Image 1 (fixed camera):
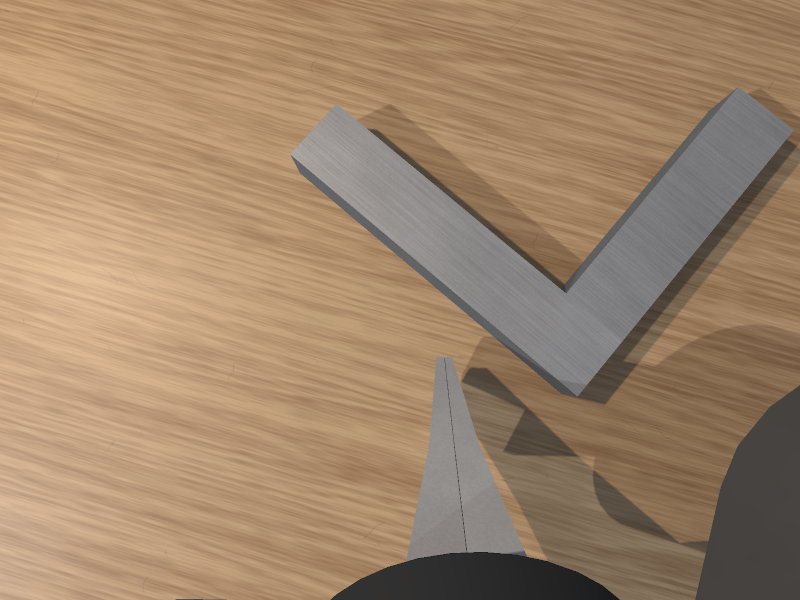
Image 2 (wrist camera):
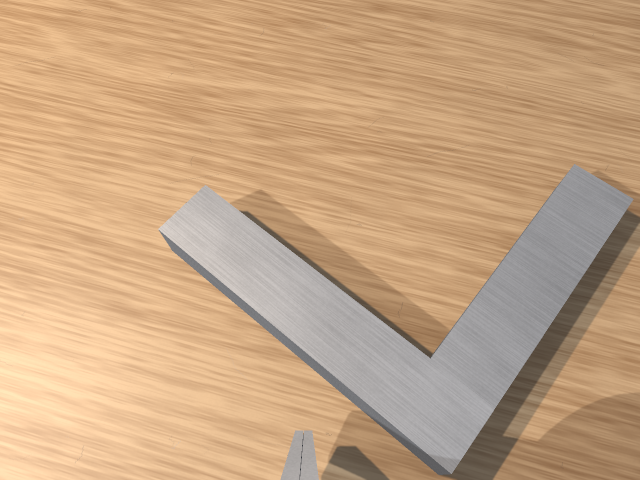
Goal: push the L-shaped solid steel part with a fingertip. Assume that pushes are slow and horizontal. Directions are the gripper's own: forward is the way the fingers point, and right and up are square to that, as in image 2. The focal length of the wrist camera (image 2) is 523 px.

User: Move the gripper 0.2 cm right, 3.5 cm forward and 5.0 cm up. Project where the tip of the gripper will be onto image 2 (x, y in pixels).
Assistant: (311, 283)

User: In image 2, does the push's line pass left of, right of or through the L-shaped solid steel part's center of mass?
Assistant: Left of it

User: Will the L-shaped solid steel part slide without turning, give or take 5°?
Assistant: No.
